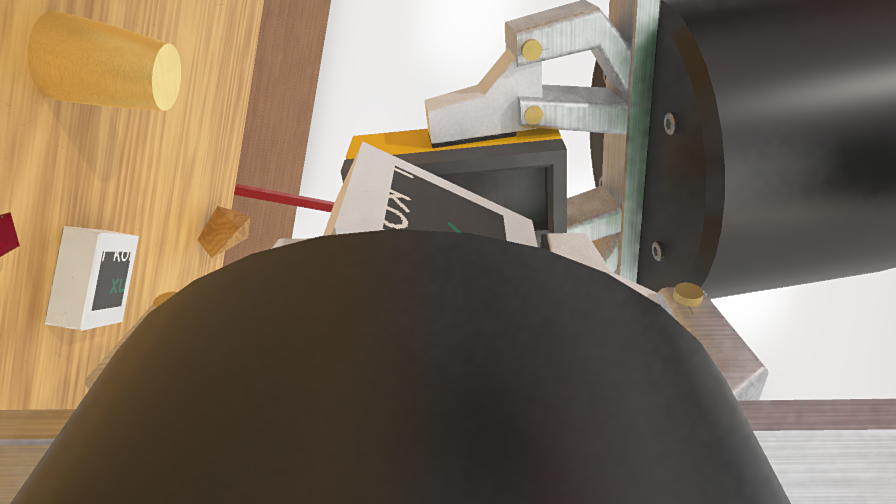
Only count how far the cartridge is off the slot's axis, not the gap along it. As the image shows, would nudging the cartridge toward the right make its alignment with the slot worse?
No
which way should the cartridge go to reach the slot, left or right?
right
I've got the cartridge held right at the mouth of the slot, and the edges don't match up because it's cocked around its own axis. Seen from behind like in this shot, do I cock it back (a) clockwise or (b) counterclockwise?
b
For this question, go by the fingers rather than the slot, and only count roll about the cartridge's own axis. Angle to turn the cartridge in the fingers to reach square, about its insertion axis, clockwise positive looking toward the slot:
-29°
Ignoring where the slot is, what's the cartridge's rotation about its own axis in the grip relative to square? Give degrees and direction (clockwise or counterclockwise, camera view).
29° clockwise
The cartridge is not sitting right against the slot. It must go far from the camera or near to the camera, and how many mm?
Far from the camera, by 3.2 mm.
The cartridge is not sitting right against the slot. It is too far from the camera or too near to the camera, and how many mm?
Too near to the camera, by 3.2 mm.
